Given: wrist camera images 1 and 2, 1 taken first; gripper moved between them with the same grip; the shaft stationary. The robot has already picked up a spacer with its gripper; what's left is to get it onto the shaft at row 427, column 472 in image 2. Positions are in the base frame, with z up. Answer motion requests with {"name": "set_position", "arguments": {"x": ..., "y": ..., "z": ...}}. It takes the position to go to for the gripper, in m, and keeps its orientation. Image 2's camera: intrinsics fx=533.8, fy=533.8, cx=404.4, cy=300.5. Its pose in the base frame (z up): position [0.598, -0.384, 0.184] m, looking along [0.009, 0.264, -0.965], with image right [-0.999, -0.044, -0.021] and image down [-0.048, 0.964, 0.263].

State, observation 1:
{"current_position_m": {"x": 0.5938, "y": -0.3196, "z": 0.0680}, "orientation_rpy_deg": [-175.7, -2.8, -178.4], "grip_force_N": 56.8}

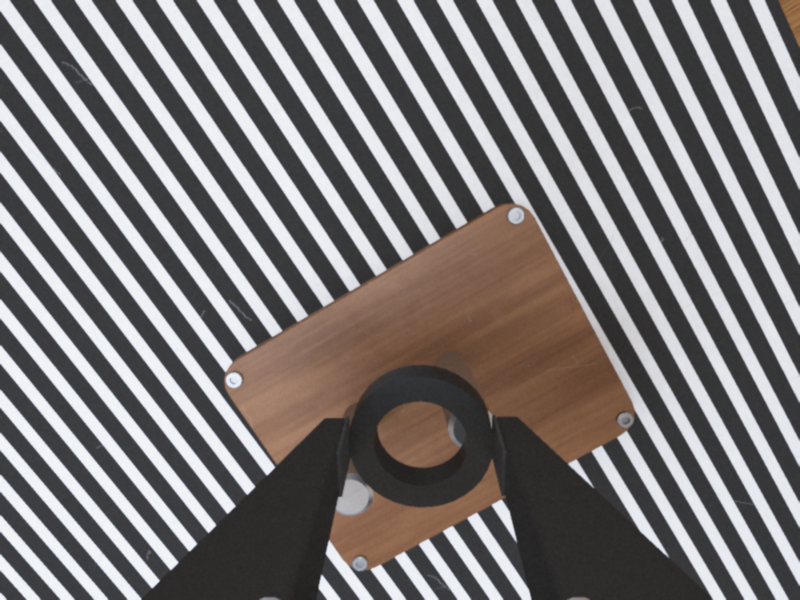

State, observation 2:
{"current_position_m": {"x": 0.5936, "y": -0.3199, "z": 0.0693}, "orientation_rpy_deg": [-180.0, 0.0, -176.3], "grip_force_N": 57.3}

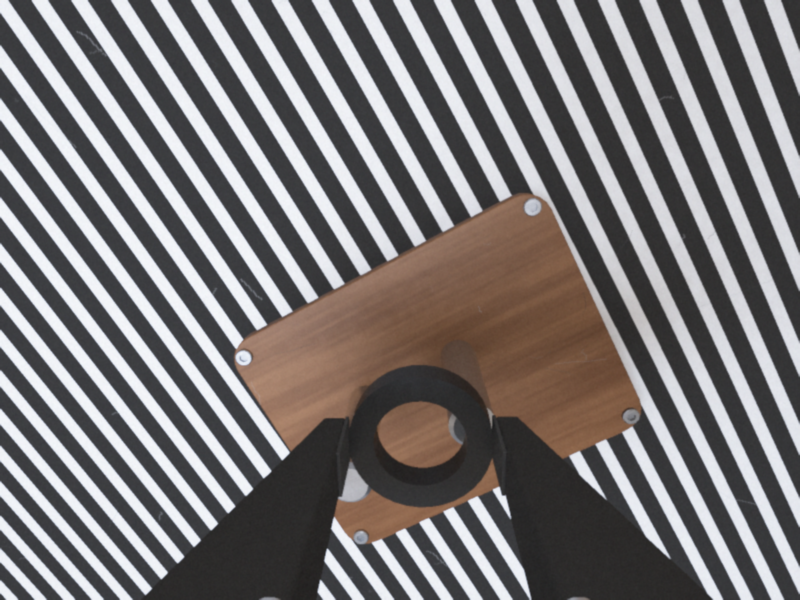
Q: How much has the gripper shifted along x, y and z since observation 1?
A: {"x": -0.0002, "y": -0.0003, "z": 0.0013}
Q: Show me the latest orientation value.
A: [-180.0, 0.0, -176.3]
